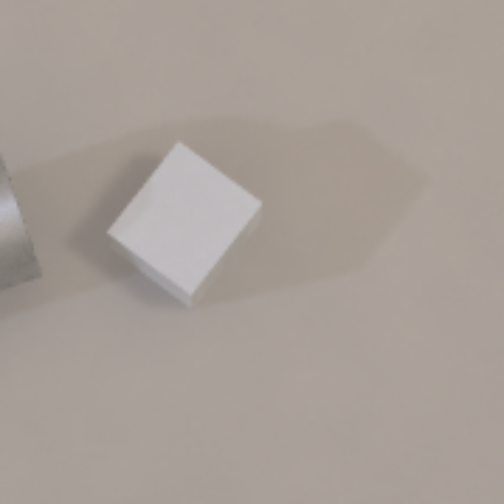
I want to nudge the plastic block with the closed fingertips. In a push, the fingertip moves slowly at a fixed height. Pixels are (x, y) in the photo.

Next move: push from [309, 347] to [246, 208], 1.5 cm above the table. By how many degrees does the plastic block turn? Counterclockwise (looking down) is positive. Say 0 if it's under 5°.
23
